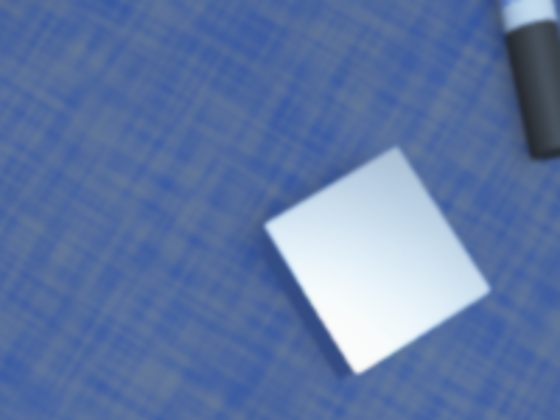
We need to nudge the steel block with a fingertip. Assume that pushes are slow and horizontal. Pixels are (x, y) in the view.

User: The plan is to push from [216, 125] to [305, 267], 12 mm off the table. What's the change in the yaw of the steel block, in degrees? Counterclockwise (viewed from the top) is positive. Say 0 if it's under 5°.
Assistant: 27
